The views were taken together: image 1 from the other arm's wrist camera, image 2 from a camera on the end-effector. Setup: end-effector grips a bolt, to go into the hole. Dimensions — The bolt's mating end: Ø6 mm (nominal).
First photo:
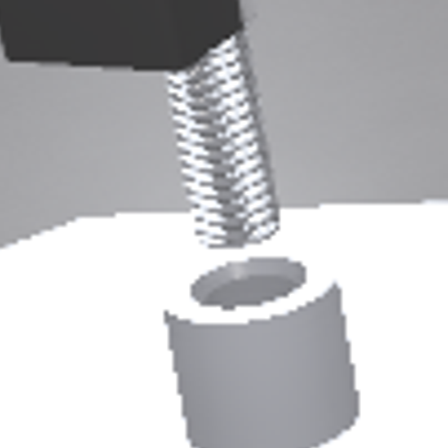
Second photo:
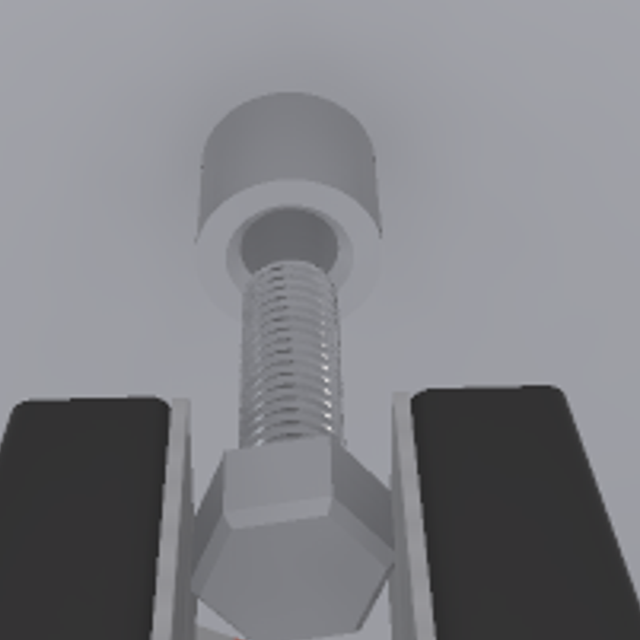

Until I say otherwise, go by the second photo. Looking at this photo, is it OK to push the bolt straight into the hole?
Yes. It's lined up and straight, so slide it straight in.
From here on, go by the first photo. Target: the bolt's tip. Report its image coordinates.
(239, 232)
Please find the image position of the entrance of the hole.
(248, 282)
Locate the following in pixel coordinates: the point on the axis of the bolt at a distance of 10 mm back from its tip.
(214, 94)
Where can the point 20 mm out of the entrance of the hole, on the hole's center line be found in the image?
(198, 4)
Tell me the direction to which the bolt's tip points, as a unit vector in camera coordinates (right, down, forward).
[0.14, 0.89, 0.43]
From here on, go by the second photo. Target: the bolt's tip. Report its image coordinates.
(290, 295)
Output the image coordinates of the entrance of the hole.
(289, 258)
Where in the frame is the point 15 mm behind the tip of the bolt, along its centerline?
(292, 473)
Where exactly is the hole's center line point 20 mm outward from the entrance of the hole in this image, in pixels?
(292, 490)
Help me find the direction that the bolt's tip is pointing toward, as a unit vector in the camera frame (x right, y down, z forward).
[-0.06, -0.42, 0.90]
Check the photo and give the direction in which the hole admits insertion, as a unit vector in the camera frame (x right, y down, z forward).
[-0.06, -0.42, 0.90]
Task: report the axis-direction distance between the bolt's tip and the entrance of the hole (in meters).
0.0037
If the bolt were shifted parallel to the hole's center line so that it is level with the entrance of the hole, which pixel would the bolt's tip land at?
(289, 259)
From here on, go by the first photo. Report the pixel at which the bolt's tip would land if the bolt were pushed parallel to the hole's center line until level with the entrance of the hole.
(248, 282)
